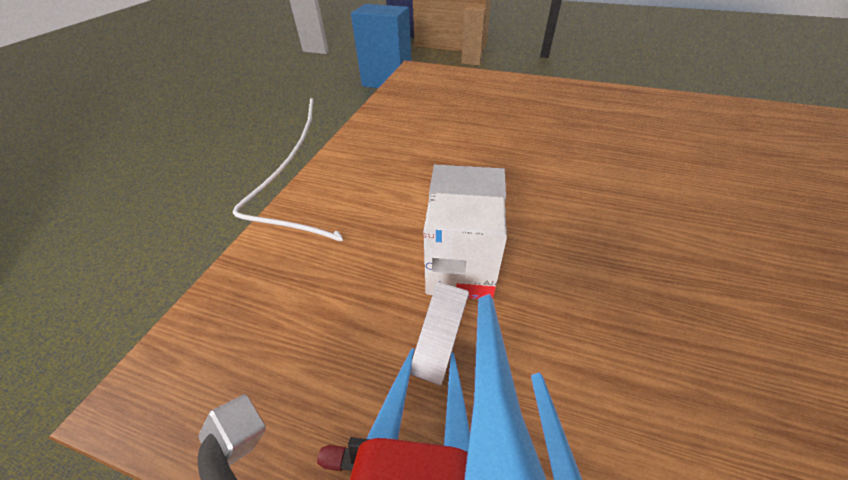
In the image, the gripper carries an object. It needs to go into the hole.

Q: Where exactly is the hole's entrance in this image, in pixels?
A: (448, 266)

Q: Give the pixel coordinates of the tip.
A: (453, 287)

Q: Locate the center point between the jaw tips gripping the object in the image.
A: (432, 351)

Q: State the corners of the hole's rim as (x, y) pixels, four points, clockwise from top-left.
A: (432, 257), (466, 260), (465, 274), (432, 271)

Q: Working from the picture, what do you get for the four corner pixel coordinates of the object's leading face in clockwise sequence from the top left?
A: (438, 281), (467, 290), (467, 292), (440, 283)

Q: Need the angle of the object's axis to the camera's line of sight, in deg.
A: 86

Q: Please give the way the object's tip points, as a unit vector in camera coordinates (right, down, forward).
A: [0.30, -0.94, 0.16]

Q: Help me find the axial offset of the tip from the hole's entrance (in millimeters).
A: 23.2

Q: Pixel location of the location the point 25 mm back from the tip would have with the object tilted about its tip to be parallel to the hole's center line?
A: (451, 310)

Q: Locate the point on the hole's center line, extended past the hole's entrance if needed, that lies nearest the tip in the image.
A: (447, 285)

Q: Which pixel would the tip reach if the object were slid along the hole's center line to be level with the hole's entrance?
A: (454, 267)

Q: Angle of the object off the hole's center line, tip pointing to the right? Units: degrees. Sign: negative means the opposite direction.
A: 12

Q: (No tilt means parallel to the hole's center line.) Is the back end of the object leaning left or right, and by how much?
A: Left, 12°

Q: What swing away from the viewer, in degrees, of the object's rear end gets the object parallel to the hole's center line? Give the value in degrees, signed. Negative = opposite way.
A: -31

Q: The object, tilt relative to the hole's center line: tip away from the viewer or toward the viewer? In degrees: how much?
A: 31 degrees toward

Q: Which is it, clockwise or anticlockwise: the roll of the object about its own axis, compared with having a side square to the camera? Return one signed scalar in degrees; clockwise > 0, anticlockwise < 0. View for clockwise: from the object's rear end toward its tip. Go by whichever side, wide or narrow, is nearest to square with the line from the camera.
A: -5
